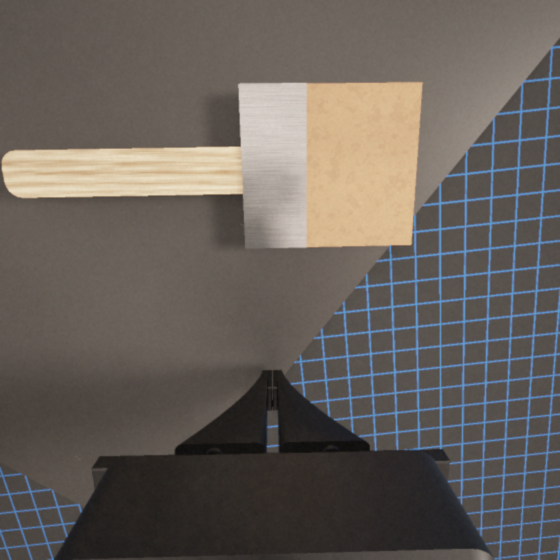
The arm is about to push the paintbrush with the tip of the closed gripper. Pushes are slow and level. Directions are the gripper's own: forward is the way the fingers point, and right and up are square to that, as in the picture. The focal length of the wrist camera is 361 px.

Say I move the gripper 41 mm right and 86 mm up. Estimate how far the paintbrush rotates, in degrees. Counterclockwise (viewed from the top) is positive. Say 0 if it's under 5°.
17
